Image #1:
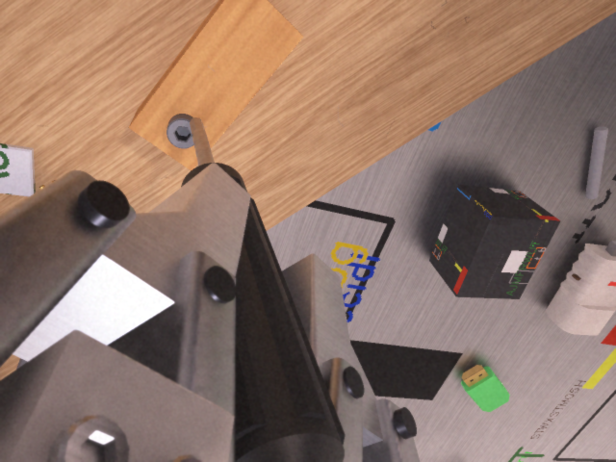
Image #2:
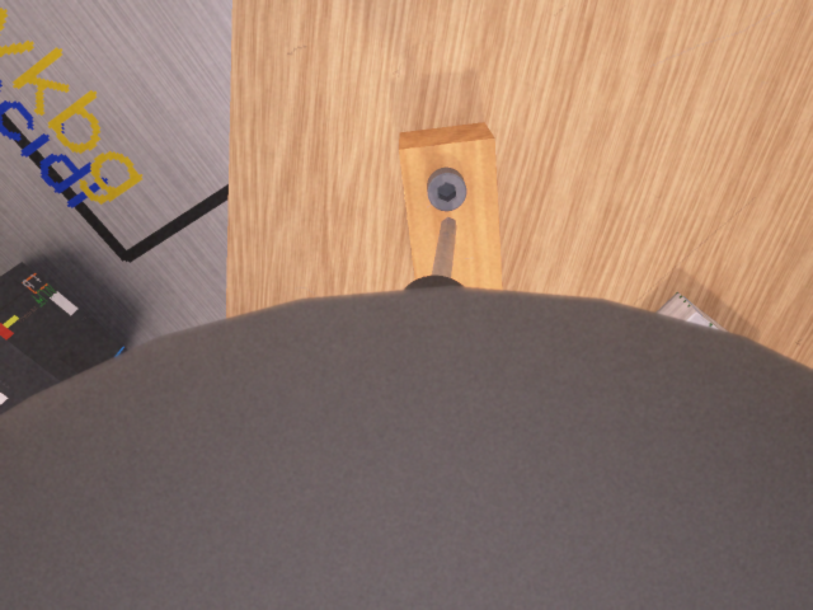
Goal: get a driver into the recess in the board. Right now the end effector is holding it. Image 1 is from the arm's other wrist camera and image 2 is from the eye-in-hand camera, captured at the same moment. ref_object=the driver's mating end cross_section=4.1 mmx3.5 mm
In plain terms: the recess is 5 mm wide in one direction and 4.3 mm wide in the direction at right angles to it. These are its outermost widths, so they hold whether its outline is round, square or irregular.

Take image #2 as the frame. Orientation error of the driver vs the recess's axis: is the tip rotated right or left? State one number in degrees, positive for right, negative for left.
+7
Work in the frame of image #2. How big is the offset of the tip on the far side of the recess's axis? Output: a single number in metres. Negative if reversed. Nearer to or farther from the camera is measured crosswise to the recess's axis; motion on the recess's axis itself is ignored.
+0.0066
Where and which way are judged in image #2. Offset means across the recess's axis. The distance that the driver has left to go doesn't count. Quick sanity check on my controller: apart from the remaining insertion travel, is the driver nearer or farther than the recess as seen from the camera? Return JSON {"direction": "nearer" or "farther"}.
{"direction": "farther"}
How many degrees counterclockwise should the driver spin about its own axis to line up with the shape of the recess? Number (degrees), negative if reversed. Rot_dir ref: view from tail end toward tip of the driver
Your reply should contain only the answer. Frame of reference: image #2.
-3
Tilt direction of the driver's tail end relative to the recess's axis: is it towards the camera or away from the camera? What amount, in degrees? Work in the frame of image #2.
0°
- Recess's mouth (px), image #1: (182, 134)
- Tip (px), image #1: (196, 123)
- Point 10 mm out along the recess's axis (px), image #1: (181, 145)
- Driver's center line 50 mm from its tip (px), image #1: (217, 206)
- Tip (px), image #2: (449, 224)
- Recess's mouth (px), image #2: (447, 192)
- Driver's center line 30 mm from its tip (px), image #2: (441, 278)
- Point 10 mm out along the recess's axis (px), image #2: (449, 205)
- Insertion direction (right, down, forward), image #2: [0.00, -0.46, 0.89]
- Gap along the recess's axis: 0.0042 m
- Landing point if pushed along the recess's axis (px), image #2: (448, 218)
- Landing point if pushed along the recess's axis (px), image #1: (196, 118)
